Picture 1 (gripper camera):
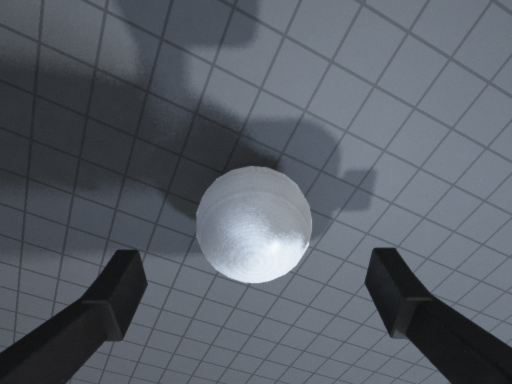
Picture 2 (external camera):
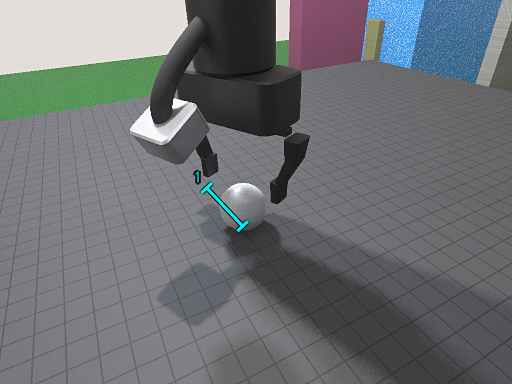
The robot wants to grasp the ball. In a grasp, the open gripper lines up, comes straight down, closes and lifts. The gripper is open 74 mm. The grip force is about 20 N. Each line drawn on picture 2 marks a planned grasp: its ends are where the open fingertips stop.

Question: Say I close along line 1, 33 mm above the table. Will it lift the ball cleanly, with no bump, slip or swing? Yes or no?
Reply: No
